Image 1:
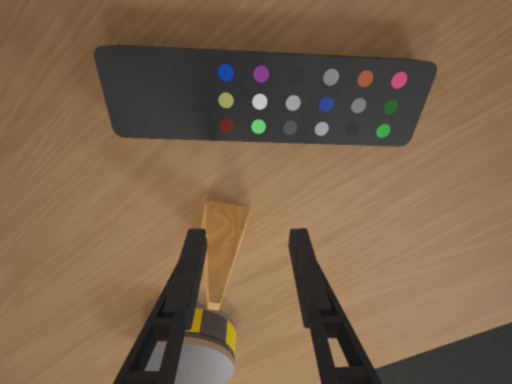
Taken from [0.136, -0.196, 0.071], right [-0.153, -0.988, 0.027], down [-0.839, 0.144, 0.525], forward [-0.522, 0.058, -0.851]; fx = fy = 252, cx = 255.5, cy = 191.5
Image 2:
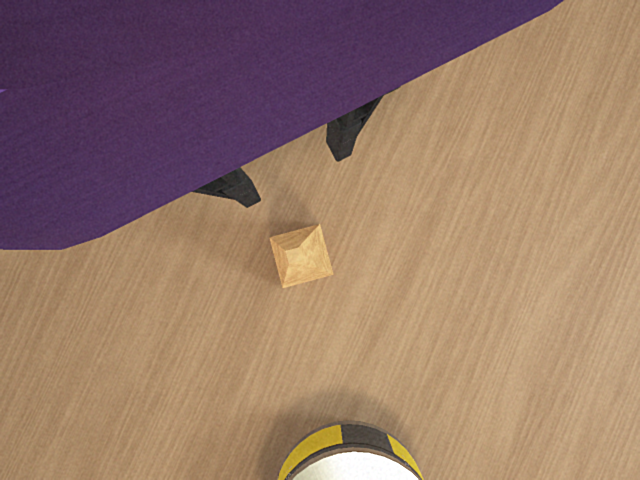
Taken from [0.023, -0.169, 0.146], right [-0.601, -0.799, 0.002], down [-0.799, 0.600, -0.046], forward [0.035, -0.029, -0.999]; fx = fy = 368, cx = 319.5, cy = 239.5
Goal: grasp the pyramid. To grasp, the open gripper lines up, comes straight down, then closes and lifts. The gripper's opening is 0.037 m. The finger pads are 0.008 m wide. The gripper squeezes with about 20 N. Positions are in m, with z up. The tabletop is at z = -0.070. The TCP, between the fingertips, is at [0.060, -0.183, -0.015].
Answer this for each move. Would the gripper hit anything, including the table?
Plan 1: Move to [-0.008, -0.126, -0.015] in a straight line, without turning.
No
